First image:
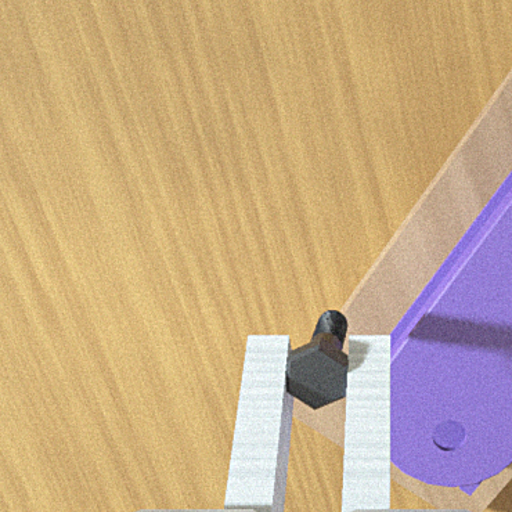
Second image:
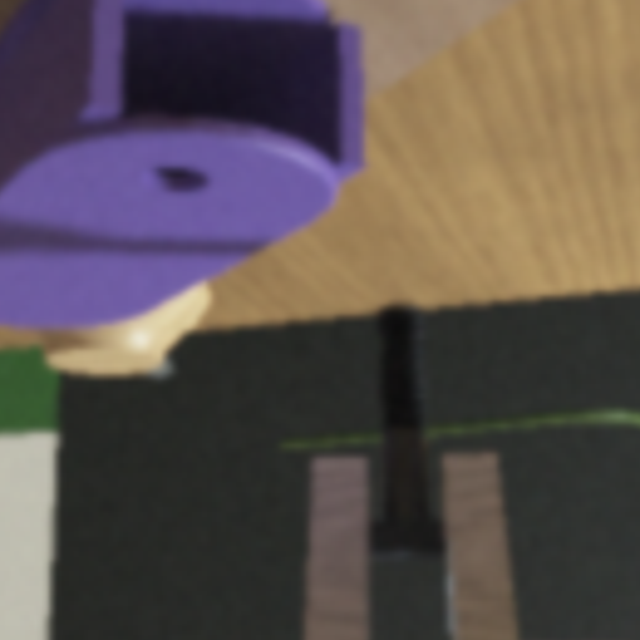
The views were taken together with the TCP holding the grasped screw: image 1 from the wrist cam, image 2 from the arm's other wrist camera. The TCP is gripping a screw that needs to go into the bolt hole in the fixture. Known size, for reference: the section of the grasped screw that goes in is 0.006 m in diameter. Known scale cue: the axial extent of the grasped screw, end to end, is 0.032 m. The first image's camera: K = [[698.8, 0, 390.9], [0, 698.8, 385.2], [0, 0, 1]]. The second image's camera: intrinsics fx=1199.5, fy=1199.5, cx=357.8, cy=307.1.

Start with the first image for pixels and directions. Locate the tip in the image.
[332, 323]

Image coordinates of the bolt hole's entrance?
[449, 435]

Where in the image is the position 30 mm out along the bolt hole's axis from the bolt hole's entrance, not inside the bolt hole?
[462, 505]

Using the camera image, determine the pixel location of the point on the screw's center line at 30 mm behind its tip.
[317, 374]

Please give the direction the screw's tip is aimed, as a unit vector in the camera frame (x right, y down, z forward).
[0.00, -0.35, 0.94]

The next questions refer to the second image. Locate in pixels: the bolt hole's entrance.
[175, 180]

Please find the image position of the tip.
[399, 308]

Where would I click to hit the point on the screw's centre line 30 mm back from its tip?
[407, 542]

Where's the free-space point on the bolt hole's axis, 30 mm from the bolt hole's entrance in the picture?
[170, 451]

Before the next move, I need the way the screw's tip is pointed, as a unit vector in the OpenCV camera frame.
[-0.02, -0.96, 0.26]

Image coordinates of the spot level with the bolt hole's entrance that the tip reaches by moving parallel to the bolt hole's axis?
[397, 249]

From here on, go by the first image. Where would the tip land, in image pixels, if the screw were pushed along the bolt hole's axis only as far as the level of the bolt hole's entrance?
[335, 313]

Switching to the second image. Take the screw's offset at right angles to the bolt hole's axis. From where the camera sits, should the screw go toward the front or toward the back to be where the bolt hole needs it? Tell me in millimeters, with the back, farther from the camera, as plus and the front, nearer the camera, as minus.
-25.4 mm

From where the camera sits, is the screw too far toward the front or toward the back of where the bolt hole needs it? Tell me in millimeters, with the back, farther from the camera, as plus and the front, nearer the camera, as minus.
+25.4 mm

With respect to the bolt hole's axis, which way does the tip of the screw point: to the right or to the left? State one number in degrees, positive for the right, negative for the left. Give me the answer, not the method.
0

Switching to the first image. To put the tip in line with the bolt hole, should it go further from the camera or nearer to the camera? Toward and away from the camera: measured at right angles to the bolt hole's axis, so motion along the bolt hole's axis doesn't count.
further

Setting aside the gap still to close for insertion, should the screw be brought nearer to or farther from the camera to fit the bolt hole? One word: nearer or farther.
farther

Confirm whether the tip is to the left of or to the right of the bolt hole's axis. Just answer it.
left

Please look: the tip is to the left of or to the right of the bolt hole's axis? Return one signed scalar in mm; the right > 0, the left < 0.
-23.8
